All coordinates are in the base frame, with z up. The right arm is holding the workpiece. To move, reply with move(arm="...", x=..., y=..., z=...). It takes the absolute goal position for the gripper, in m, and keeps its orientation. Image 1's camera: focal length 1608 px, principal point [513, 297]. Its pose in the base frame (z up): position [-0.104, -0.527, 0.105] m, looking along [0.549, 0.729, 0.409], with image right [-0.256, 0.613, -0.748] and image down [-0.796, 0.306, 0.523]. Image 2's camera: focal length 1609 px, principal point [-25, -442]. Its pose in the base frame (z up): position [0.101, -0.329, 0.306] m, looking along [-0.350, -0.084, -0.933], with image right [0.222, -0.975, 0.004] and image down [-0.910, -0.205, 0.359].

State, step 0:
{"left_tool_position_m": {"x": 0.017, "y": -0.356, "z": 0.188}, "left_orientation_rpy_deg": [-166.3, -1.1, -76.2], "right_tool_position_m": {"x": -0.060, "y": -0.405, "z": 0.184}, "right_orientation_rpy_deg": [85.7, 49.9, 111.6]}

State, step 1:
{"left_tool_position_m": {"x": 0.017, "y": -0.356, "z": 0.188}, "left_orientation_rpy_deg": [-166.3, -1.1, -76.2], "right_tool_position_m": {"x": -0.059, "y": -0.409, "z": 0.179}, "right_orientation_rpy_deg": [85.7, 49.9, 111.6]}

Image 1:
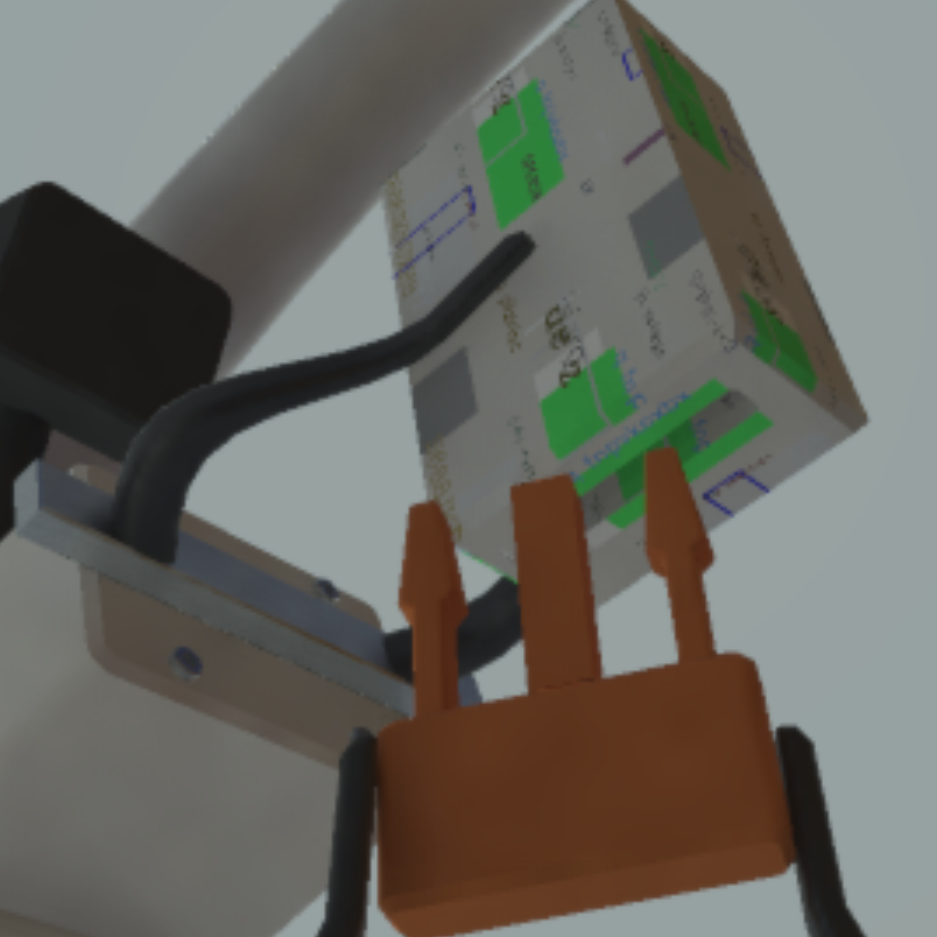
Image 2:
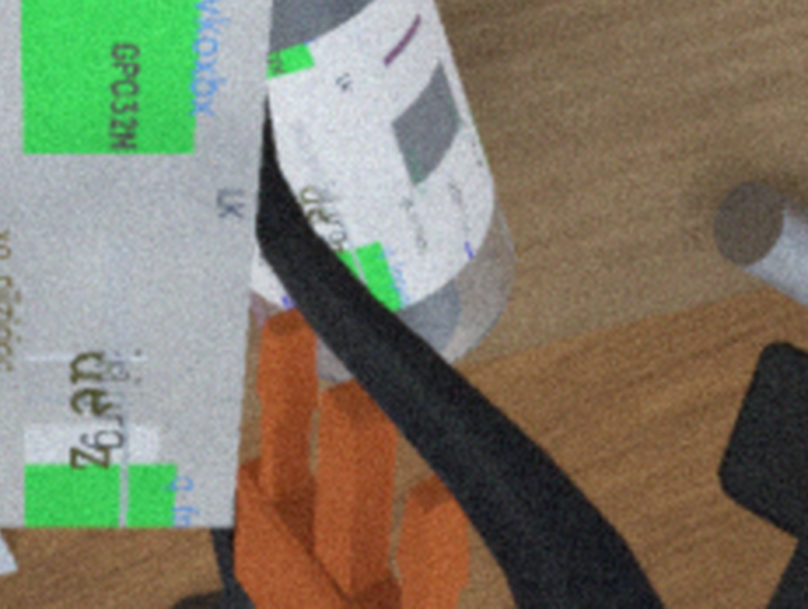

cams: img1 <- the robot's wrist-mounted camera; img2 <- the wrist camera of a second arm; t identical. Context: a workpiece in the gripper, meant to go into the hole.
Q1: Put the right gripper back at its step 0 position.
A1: move(arm="right", x=-0.060, y=-0.405, z=0.184)
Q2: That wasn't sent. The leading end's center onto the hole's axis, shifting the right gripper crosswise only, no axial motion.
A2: move(arm="right", x=-0.066, y=-0.380, z=0.183)
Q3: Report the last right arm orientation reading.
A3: [85.7, 49.9, 111.6]
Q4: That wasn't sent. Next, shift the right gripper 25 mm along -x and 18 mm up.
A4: move(arm="right", x=-0.084, y=-0.409, z=0.197)
